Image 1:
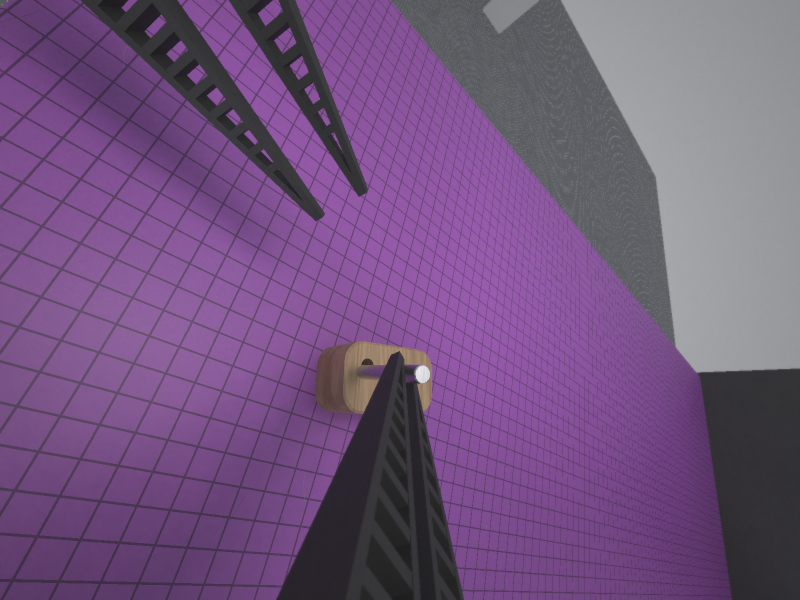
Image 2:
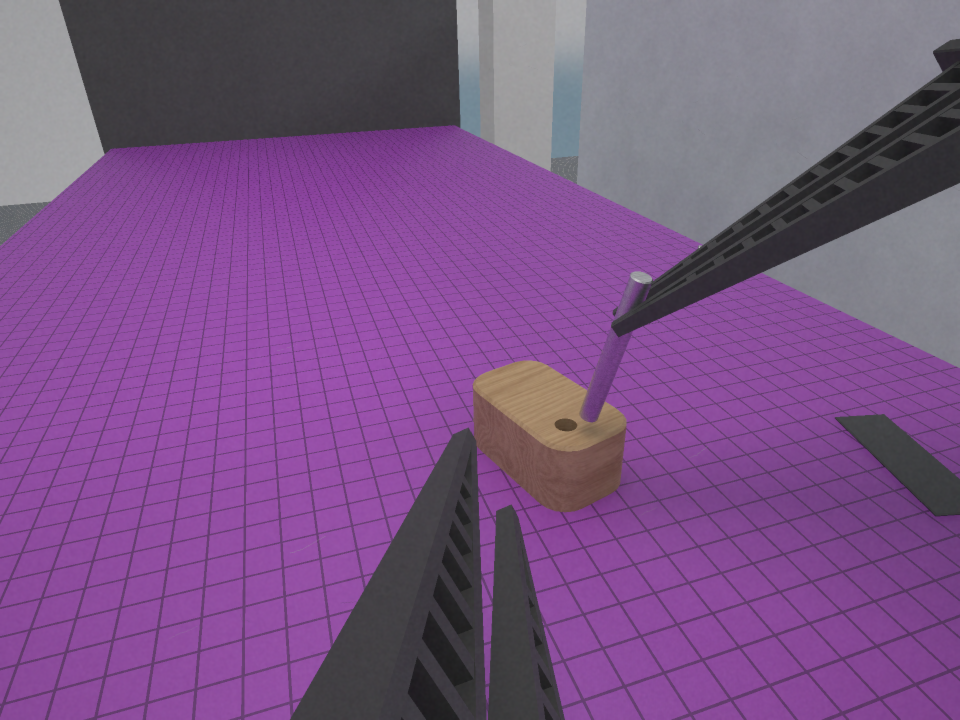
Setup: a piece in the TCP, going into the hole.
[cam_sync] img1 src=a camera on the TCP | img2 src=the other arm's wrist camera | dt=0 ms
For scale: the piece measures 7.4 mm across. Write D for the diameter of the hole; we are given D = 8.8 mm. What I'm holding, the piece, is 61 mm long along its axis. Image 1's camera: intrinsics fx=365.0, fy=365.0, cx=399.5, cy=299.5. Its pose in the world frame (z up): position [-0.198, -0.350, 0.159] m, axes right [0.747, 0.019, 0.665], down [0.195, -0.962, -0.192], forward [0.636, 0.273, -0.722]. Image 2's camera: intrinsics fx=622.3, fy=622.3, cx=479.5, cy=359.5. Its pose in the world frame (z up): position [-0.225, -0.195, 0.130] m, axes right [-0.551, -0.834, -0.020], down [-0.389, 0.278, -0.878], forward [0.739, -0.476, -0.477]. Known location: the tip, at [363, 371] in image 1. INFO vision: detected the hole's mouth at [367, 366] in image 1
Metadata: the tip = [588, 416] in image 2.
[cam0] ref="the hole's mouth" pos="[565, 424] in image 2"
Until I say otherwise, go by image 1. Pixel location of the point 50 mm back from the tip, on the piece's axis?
[409, 373]
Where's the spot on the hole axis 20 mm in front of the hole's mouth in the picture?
[390, 364]
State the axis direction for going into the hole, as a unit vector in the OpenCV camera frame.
[-0.66, 0.19, 0.72]
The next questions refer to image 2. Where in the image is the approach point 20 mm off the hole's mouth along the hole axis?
[568, 380]
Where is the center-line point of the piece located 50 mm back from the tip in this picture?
[631, 305]
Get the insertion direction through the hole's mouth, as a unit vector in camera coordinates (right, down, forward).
[0.02, 0.88, 0.48]
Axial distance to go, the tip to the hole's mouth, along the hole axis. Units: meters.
0.0067 m
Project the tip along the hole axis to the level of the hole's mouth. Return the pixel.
[587, 431]
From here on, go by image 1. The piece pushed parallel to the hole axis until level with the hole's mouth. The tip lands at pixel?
[355, 372]
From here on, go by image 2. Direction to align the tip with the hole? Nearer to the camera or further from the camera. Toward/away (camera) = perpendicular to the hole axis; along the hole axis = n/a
Further
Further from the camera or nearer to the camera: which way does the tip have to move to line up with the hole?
Further
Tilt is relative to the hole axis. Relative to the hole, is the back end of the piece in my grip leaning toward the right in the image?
Yes
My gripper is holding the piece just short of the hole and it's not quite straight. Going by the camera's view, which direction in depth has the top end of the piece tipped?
Toward the camera
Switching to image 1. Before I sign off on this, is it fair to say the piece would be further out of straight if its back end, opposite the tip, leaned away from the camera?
No
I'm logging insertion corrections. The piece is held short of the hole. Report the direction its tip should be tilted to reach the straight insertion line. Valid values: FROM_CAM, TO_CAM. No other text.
TO_CAM
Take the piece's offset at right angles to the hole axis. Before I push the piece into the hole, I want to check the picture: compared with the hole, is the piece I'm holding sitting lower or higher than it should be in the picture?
lower
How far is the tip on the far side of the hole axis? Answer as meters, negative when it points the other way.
-0.0083
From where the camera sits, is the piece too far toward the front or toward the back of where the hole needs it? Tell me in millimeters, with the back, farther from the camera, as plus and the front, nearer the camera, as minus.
-8.3 mm
